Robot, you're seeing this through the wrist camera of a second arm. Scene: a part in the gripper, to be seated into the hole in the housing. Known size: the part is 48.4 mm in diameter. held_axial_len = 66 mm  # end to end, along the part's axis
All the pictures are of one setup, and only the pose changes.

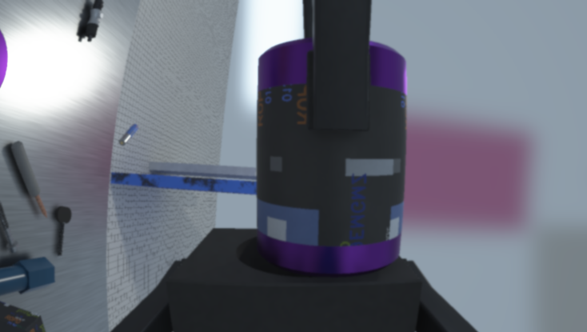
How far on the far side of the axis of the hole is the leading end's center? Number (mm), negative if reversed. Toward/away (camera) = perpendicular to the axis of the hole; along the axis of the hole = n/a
-10.6
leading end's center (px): (328, 252)
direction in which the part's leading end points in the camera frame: [-0.01, 0.99, 0.13]

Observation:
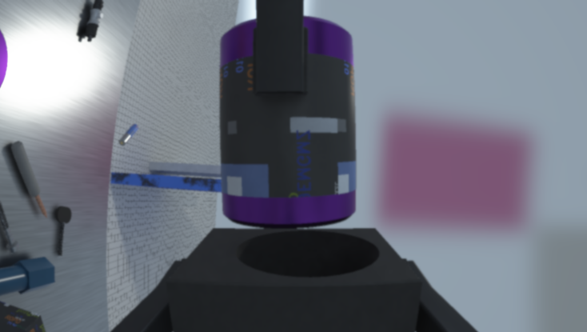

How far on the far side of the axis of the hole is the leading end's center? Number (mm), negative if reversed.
0.1
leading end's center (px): (289, 215)
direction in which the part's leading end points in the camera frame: [0.02, 0.99, 0.11]

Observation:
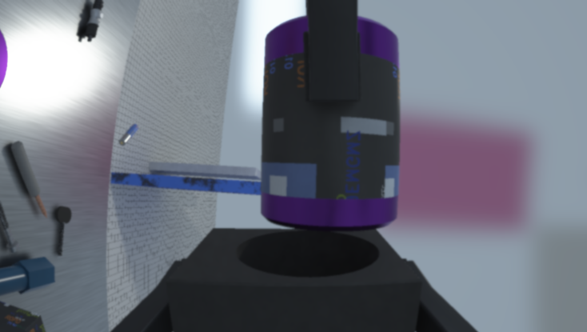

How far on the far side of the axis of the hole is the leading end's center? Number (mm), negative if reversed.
-3.1
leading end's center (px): (328, 218)
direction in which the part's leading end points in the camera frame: [-0.02, 1.00, 0.08]
